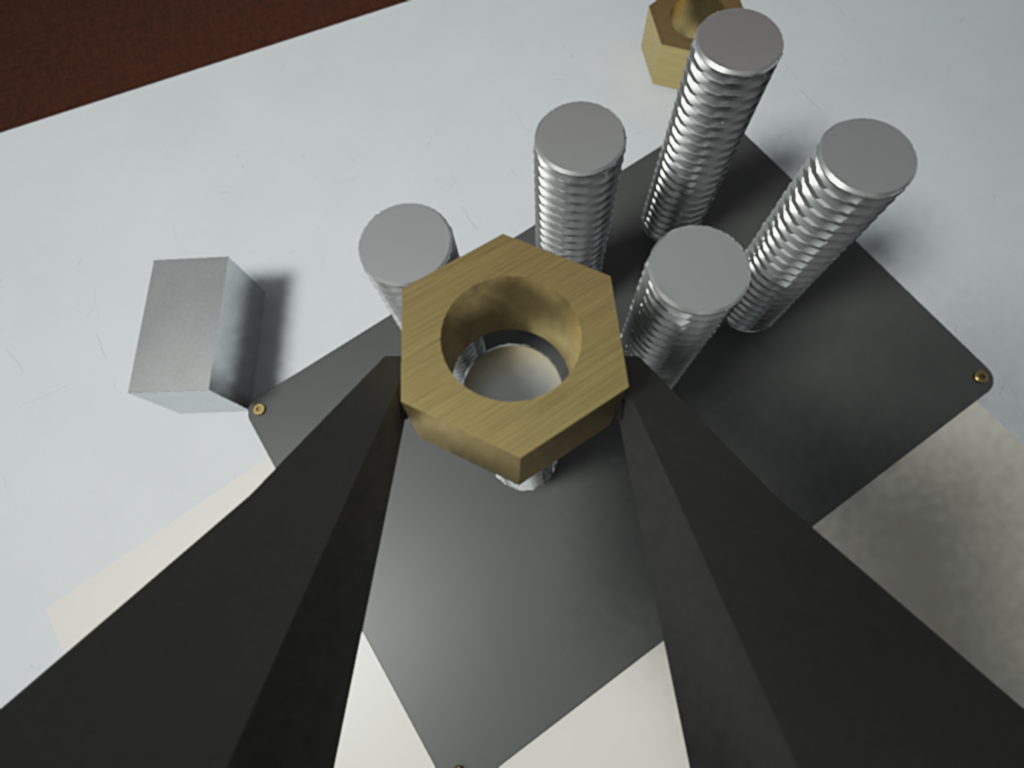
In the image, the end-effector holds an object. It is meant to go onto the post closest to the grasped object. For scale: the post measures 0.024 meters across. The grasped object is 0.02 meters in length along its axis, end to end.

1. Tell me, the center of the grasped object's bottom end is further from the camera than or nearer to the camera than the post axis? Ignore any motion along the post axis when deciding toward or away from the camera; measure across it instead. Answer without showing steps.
further
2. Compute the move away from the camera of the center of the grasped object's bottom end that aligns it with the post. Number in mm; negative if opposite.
-1.3
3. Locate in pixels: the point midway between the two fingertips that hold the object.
[512, 363]
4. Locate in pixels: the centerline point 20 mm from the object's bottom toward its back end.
[510, 336]
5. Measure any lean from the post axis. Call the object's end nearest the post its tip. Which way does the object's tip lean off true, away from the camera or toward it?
Toward
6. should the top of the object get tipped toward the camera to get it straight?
yes
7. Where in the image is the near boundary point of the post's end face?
[521, 441]
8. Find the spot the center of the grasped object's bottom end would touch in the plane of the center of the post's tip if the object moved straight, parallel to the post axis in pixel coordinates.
[512, 386]
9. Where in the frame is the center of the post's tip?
[512, 392]
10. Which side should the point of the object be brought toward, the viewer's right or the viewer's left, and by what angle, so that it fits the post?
The viewer's right, 4°
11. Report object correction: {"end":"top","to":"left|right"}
{"end":"top","to":"left"}
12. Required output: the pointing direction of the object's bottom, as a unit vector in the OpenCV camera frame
[0.00, 0.39, 0.92]
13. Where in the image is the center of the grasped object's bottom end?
[511, 381]
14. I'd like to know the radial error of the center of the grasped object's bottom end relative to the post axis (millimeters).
1.3 mm
